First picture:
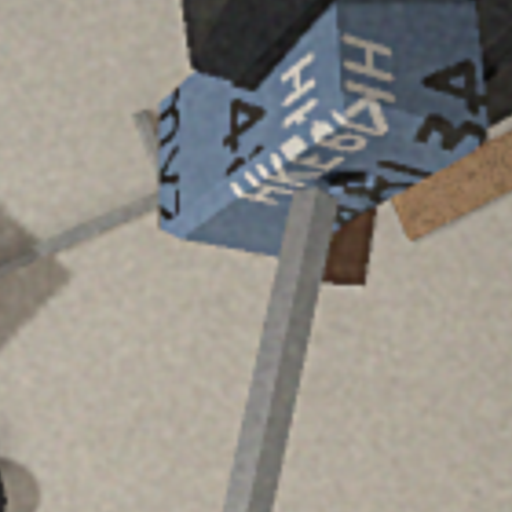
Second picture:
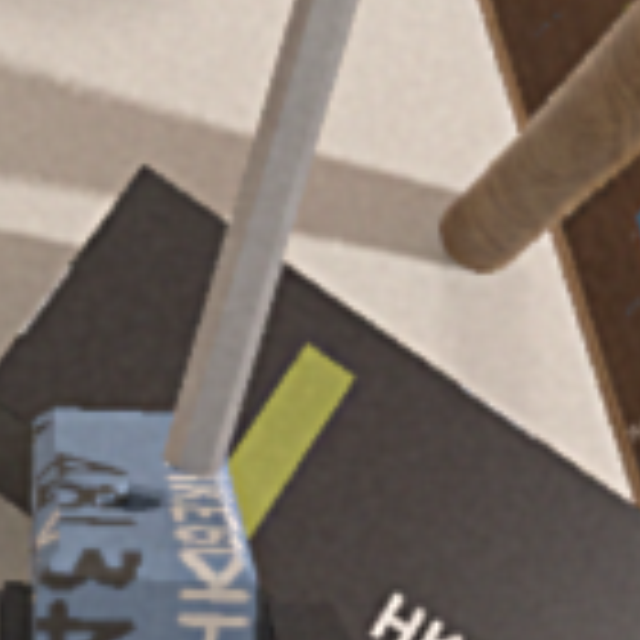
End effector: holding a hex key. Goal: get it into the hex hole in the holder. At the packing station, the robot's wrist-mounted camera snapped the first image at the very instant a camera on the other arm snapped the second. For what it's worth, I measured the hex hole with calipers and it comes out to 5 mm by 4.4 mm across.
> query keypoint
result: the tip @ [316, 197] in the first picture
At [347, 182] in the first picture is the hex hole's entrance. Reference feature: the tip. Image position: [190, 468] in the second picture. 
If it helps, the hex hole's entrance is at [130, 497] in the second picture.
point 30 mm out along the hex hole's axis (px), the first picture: [360, 507]
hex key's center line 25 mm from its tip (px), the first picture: [257, 465]
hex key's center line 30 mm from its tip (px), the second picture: [304, 77]
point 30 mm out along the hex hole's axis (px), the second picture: [152, 103]
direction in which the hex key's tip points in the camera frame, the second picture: [-0.25, 0.95, 0.20]
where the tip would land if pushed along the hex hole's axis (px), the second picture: [187, 505]
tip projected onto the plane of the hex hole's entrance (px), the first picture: [314, 168]
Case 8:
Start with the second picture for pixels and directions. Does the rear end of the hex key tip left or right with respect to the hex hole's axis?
right
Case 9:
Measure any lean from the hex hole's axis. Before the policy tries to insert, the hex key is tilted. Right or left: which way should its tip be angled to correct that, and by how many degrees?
Right, 12.2 degrees
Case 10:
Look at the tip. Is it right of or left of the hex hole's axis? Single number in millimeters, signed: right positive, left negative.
4.3
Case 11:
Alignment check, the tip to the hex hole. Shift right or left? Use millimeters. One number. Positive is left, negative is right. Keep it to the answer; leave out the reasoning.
4.3
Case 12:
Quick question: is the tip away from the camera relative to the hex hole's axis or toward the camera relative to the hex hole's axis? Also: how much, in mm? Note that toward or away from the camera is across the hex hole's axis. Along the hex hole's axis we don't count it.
toward, 0.7 mm
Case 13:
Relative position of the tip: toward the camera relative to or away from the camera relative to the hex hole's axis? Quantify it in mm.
toward, 0.7 mm
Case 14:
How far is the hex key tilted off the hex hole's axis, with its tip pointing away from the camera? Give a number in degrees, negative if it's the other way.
-5.2
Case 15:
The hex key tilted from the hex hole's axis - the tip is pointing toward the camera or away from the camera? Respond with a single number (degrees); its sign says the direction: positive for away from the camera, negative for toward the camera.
-5.2
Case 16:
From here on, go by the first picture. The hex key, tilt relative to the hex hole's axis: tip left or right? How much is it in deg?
right, 12.7°
